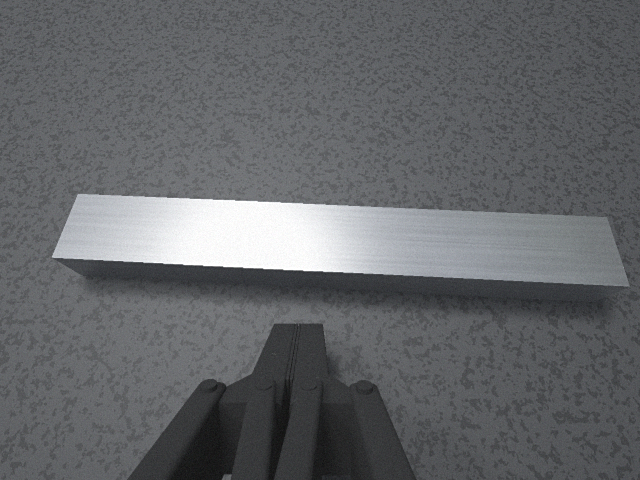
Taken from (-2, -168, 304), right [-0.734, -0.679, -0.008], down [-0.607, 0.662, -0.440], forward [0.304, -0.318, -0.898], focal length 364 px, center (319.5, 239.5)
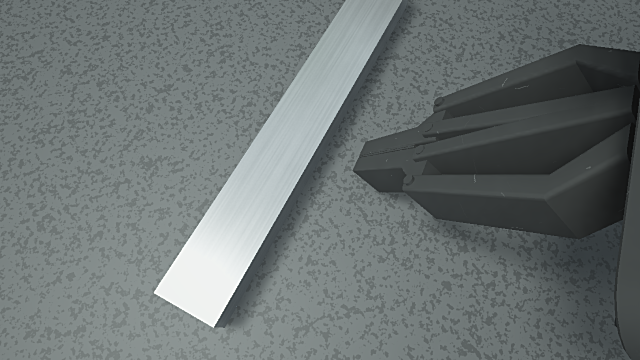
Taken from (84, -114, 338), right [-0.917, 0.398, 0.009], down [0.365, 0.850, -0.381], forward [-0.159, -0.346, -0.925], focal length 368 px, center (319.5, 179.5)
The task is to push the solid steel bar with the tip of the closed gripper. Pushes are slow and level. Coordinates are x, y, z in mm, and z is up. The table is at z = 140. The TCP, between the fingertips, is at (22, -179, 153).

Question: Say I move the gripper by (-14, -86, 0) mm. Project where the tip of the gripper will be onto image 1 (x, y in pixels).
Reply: (448, 231)

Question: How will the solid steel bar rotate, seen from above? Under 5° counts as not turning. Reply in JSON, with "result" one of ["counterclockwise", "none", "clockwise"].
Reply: {"result": "counterclockwise"}

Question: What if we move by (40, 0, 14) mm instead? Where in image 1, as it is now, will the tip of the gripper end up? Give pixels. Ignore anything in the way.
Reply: (225, 273)

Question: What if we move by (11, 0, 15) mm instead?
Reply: (274, 320)

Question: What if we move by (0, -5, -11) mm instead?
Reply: (308, 344)

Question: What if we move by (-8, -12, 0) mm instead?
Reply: (333, 342)

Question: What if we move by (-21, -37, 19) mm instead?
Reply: (406, 303)
